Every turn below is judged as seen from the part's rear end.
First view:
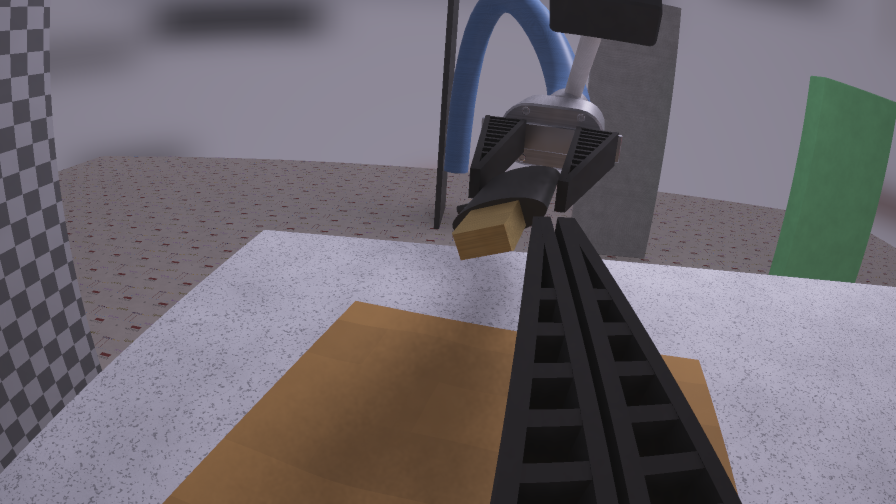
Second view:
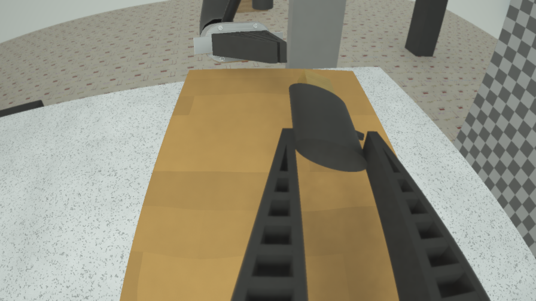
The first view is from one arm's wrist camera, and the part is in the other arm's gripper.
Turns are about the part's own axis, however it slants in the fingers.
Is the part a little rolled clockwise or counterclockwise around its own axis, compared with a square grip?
Clockwise

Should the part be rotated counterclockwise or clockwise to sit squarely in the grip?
Counterclockwise

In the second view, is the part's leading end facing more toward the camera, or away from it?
Away
